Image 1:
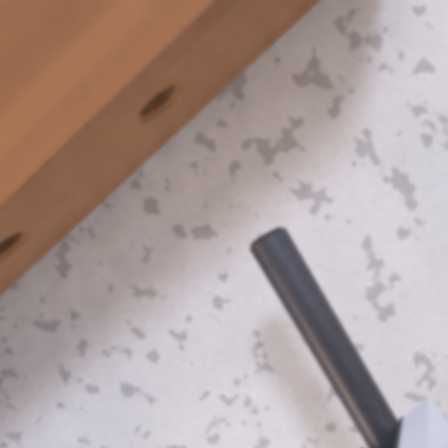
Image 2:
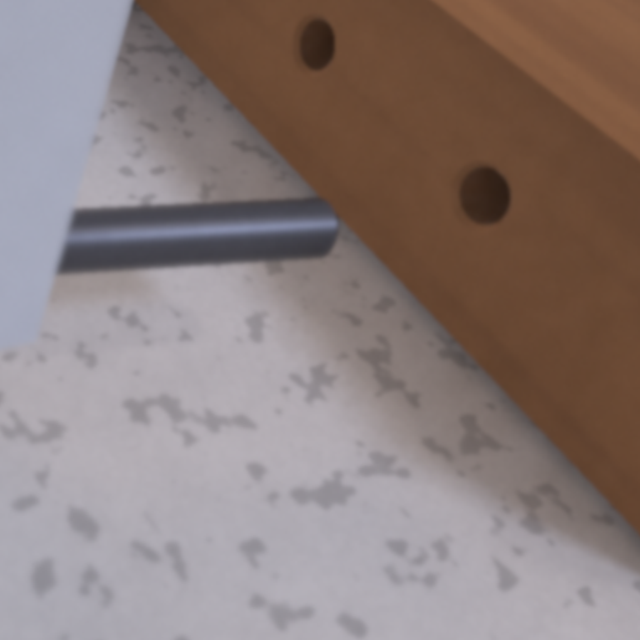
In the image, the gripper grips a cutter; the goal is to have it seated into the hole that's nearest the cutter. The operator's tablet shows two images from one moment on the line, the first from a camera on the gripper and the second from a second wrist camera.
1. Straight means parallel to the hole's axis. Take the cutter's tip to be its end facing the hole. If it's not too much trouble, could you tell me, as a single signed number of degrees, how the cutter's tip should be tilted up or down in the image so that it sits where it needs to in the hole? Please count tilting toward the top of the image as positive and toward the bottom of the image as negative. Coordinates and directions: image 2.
+7°
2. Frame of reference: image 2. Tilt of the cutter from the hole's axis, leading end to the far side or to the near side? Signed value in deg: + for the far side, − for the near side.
-5
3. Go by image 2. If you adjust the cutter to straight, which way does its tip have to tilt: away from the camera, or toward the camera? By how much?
Away from the camera, 5 degrees
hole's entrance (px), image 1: [160, 104]
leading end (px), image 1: [265, 235]
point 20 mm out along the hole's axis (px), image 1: [276, 249]
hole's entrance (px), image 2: [479, 197]
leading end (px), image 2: [322, 228]
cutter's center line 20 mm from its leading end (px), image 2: [105, 239]
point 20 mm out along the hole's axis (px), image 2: [303, 231]
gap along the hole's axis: 18 mm
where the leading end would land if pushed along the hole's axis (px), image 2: [479, 197]
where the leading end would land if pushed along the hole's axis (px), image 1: [160, 104]
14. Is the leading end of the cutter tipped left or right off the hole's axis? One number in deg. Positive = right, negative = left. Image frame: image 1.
9
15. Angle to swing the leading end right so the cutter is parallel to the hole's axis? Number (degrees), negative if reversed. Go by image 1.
-9
